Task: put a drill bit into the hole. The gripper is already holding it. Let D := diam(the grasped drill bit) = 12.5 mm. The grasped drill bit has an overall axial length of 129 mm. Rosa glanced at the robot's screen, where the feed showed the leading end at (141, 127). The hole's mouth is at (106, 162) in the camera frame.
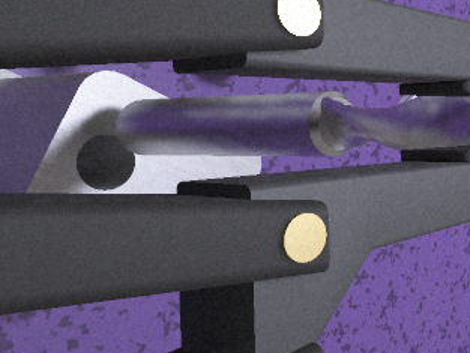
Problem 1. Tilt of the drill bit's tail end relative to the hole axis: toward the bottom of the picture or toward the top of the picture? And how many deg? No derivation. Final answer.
0°
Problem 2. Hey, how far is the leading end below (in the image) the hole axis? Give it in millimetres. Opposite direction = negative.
-7.8
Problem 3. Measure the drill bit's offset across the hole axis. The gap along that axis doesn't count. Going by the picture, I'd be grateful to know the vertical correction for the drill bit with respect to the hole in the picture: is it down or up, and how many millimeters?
Down, 7.8 mm
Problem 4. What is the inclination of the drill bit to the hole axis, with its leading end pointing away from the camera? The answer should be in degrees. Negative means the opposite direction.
0
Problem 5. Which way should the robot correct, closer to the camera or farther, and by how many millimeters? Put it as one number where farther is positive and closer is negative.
-2.9 mm
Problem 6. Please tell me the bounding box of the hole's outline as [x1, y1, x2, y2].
[76, 134, 135, 190]
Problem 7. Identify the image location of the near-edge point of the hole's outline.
(76, 163)
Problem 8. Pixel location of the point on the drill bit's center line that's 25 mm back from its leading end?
(218, 126)
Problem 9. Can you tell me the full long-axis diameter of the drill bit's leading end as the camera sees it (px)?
44
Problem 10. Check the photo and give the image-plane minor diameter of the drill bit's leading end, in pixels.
44
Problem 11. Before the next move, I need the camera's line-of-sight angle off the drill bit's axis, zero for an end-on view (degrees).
33
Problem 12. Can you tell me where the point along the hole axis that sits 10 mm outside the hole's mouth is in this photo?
(135, 162)
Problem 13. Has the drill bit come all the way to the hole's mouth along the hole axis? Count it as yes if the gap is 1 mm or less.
no
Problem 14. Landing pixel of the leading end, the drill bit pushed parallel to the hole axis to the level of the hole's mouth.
(120, 127)
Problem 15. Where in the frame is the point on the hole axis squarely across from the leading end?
(127, 162)
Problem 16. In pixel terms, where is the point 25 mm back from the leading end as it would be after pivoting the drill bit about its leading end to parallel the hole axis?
(217, 125)
